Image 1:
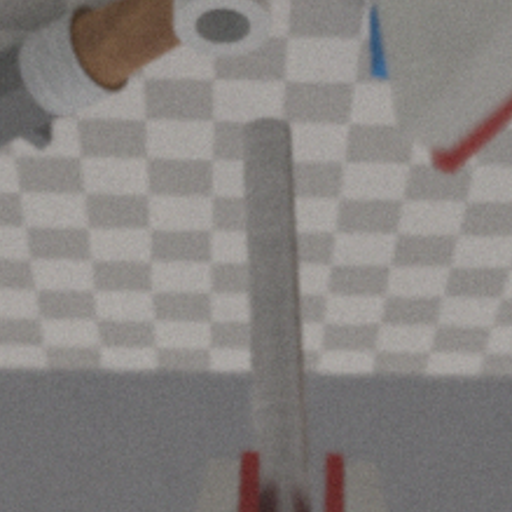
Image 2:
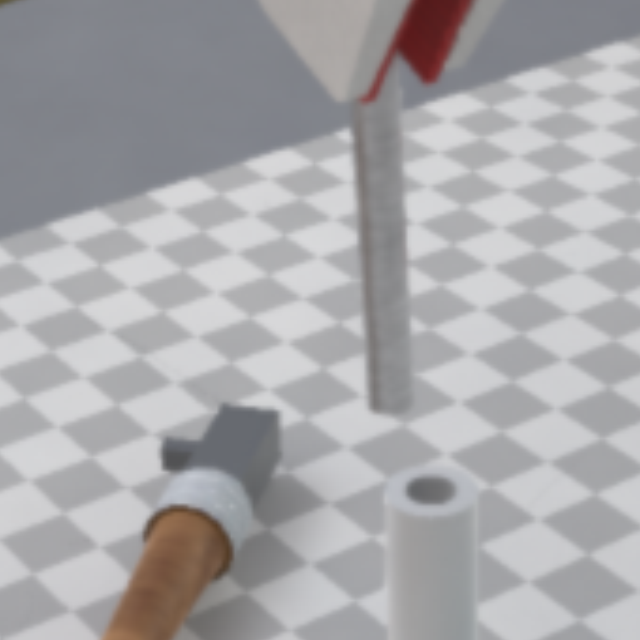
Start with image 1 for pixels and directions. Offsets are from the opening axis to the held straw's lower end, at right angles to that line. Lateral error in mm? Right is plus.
4.1 mm
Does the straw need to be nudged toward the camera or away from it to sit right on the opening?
Toward it
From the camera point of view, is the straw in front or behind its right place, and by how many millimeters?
Behind, 0.8 mm
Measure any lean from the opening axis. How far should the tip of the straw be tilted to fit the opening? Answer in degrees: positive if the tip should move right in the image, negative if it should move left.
+2°
